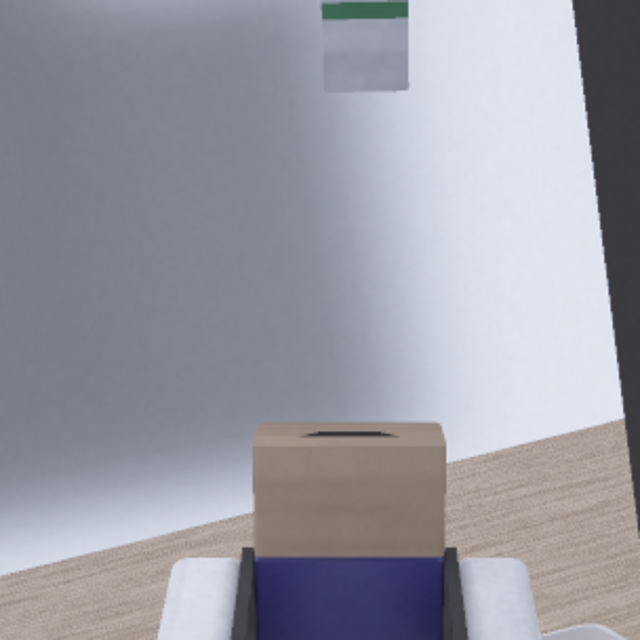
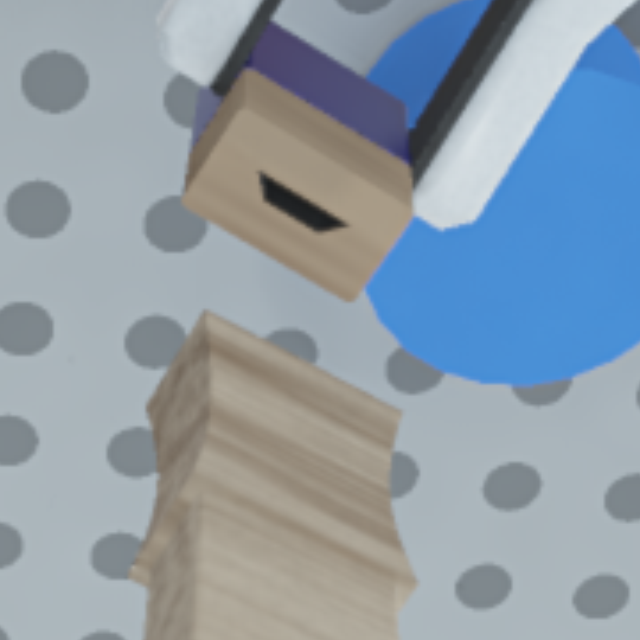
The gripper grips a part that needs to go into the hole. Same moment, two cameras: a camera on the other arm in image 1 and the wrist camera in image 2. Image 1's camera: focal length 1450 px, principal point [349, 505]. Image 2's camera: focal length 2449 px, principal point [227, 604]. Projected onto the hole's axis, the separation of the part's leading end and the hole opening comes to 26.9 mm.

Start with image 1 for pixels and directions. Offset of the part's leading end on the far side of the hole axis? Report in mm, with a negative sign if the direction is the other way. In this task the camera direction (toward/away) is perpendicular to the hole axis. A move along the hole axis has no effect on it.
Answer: 0
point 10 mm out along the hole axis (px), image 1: [349, 311]
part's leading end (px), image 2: [274, 352]
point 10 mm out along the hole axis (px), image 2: [295, 259]
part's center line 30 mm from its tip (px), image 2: [272, 590]
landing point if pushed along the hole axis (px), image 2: [282, 199]
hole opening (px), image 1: [349, 434]
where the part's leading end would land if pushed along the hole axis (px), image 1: [365, 433]
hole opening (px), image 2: [297, 207]
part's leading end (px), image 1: [366, 91]
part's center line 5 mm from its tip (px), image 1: [364, 23]
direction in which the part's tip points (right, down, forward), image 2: [0.02, -0.52, 0.85]
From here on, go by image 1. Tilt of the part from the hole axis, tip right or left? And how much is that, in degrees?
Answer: right, 1.3 deg
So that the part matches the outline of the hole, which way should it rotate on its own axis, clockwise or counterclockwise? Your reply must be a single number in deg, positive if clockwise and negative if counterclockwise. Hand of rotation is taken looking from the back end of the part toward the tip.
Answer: +2.3
